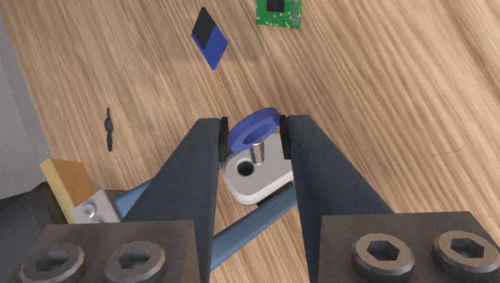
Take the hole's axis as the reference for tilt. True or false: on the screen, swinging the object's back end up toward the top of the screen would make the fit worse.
True

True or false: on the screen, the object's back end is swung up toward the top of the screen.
True

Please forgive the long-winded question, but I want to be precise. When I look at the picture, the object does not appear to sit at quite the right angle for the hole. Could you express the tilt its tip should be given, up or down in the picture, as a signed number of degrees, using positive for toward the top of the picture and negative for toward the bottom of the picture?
+3°

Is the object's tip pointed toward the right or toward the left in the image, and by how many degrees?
Toward the right, 2°

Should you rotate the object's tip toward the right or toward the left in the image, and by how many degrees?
Toward the left, 2°

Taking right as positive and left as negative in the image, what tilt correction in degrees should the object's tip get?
-2°

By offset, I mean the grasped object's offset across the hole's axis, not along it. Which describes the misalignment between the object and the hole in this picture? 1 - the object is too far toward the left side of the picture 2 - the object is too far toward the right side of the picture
2
